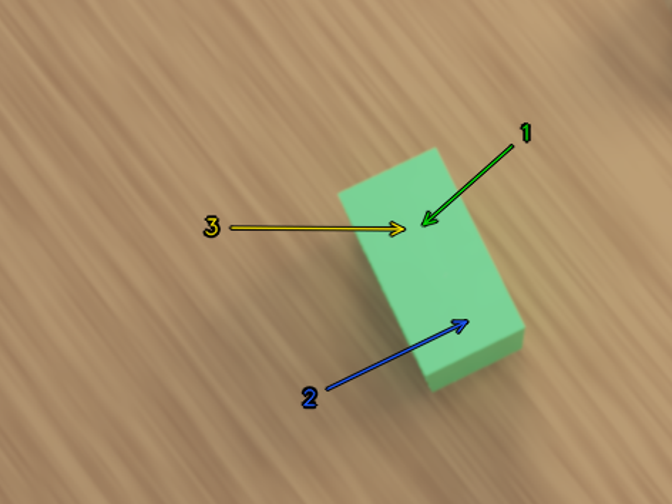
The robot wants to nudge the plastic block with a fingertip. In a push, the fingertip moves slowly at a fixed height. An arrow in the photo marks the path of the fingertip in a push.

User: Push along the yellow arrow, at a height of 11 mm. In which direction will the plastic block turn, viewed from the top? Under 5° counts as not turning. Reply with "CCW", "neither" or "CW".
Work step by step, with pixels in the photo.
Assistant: The push goes from (231, 227) to (402, 229).
In the photo, it goes mostly right.
The center of mass is at (433, 274). Projected to the push's height, it's at (435, 280).
The push's line passes above the center of mass.
Pushing right, above the center of mass, turns it clockwise.
Answer: CW
